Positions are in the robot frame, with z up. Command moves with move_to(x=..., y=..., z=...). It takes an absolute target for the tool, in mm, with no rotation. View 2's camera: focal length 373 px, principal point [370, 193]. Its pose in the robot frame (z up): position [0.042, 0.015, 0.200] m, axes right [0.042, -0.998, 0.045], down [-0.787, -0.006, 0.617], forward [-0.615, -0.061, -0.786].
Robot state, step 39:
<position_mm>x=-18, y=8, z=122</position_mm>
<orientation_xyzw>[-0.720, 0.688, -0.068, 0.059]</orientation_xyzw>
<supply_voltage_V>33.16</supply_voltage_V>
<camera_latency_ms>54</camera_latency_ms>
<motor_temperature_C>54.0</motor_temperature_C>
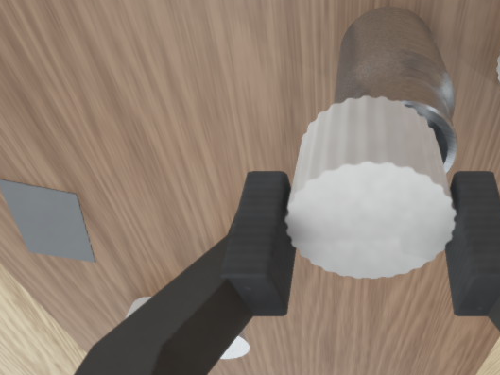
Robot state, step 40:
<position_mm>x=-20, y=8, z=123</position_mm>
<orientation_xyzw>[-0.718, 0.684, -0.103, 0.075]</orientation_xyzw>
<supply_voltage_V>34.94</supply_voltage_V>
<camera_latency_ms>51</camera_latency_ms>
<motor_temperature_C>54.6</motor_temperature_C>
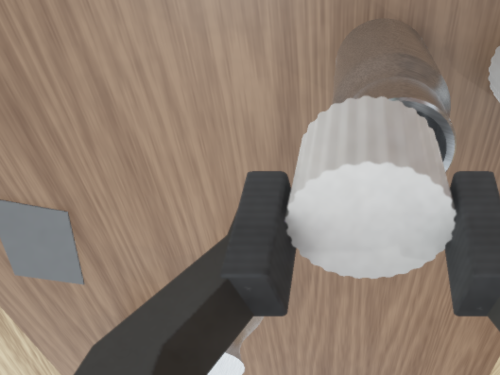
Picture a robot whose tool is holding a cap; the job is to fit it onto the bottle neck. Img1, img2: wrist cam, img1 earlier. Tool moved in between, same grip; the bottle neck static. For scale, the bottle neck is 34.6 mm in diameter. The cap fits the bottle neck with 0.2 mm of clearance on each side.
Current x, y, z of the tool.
x=-20, y=8, z=123
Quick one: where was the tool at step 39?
x=-18, y=8, z=122
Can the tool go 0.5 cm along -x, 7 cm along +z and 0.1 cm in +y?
move_to(x=-25, y=9, z=193)
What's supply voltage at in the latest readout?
34.94 V
